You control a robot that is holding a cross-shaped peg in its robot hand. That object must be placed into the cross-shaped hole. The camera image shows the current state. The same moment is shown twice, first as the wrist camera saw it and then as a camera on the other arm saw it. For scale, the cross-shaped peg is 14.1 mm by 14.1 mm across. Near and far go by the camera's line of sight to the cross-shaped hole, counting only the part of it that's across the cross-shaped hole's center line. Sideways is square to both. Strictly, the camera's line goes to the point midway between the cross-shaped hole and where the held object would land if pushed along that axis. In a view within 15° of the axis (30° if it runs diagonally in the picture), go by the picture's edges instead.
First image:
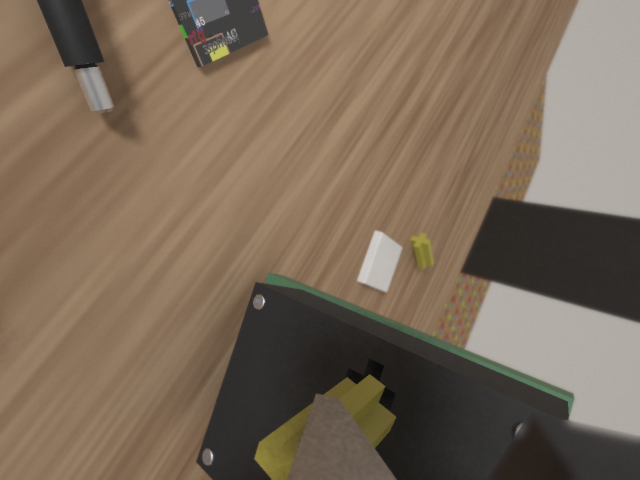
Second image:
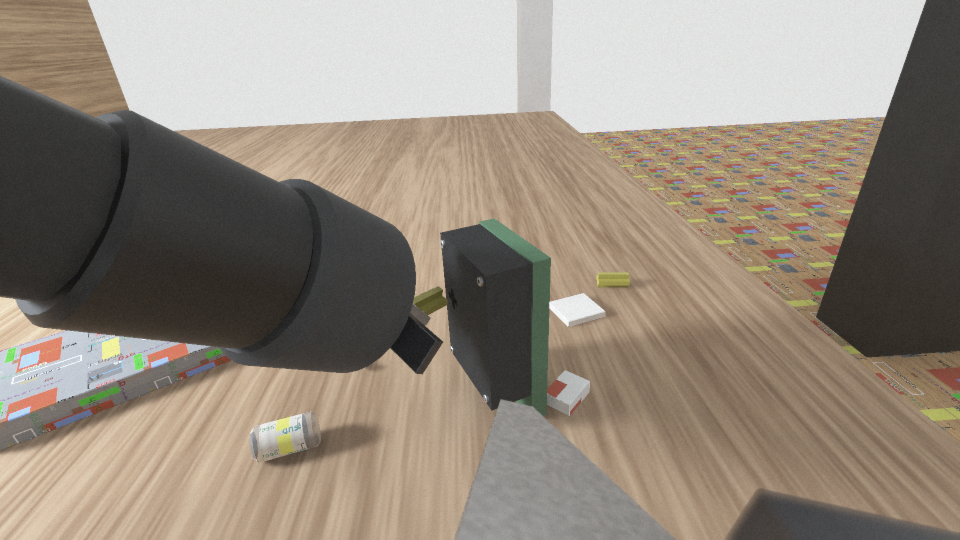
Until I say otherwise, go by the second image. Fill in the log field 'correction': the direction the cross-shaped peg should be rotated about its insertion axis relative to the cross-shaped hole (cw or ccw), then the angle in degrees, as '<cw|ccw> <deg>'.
ccw 12

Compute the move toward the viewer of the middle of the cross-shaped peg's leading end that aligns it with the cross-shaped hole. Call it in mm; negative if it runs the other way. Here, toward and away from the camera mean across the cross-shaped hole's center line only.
-2.6

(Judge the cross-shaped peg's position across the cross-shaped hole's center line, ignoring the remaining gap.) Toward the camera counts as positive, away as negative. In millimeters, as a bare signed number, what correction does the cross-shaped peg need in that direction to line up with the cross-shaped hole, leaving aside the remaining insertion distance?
-2.6

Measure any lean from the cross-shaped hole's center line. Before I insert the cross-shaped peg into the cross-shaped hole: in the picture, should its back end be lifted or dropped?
Lifted

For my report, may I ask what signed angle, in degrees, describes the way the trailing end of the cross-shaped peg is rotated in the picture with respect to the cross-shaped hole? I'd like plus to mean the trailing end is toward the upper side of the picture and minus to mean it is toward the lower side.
-10°

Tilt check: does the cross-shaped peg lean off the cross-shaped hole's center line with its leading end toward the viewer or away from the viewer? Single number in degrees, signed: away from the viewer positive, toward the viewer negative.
17

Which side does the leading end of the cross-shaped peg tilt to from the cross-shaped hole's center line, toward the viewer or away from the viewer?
away

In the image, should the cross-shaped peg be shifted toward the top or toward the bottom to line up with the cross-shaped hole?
Toward the bottom

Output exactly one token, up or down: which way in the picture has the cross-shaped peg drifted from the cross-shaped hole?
up

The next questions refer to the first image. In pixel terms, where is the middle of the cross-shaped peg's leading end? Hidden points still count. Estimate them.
[367, 403]

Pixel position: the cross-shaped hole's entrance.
[368, 388]

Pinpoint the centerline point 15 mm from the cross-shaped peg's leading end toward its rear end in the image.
[329, 438]

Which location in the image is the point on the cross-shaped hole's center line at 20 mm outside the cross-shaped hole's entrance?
[327, 400]

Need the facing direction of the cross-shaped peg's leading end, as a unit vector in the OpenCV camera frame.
[0.62, -0.11, 0.77]

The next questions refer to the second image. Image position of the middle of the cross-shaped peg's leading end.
[440, 296]

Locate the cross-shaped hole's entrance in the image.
[452, 298]

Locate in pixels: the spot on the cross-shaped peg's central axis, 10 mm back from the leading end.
[427, 302]

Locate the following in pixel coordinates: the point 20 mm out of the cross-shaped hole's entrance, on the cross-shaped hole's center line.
[423, 307]

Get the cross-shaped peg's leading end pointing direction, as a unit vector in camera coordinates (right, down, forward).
[0.71, -0.34, 0.62]

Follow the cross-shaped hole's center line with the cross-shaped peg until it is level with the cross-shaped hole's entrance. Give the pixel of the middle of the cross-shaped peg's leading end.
[452, 293]

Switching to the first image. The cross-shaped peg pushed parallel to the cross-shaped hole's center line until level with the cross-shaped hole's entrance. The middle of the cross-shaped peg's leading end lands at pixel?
[382, 397]

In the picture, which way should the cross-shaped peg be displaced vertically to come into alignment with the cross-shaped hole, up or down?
Up

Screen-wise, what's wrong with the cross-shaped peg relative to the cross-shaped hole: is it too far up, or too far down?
It's too far down on the screen.
